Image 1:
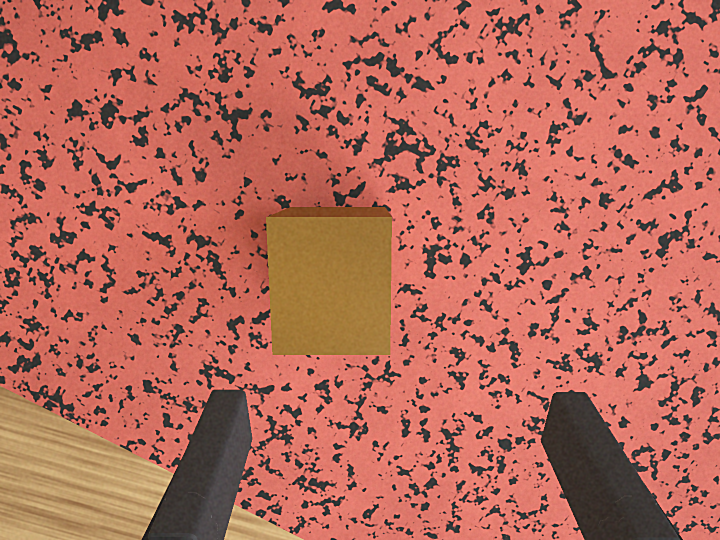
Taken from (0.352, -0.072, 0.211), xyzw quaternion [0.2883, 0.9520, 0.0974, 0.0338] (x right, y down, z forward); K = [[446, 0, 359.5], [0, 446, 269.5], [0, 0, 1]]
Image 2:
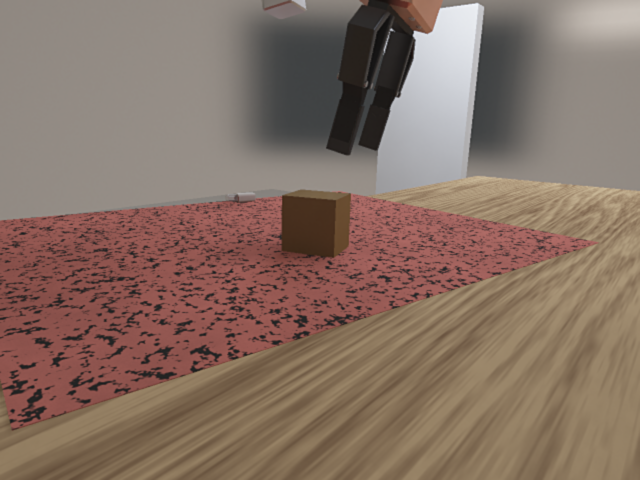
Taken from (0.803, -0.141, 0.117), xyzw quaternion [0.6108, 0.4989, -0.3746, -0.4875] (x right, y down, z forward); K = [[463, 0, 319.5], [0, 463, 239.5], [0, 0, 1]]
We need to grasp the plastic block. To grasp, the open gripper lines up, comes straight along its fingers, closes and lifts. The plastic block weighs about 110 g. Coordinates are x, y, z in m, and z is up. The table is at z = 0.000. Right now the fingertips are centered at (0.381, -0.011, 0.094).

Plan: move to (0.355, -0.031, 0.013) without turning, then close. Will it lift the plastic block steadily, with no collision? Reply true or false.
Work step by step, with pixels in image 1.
Open fingertips: (314, 258) and (503, 259)
Their height above the table: 0.013 m
Way in: a finger hits the plastic block at (299, 330).
Answer: false

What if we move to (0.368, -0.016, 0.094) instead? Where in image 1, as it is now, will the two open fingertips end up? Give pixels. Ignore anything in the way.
(278, 377) and (580, 380)

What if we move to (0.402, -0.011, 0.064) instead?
(224, 400) and (460, 402)
